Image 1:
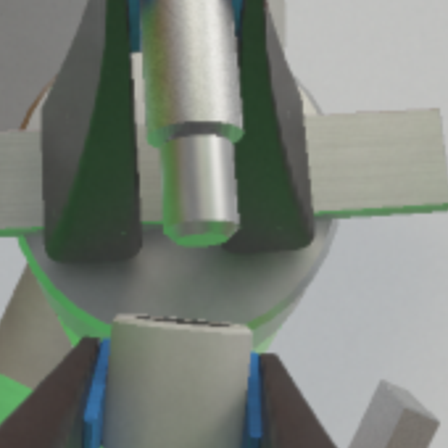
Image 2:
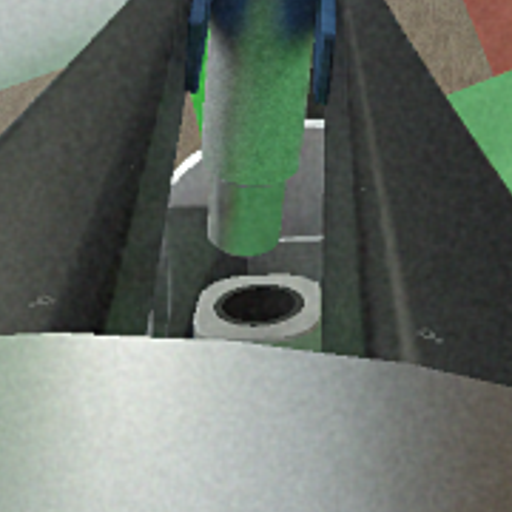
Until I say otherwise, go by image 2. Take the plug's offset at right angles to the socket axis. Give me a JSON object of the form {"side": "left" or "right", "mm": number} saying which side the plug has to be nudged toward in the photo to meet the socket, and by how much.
{"side": "right", "mm": 1.5}
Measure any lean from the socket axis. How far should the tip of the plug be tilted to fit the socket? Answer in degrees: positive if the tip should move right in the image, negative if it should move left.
+7°
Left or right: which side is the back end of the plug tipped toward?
Right
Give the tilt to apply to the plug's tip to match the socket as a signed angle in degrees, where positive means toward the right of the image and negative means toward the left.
+7°
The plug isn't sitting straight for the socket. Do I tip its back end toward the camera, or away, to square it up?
Away
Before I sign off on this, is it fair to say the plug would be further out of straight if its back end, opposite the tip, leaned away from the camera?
No
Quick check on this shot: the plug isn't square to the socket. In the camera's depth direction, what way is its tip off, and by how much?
Away from the camera, 13°
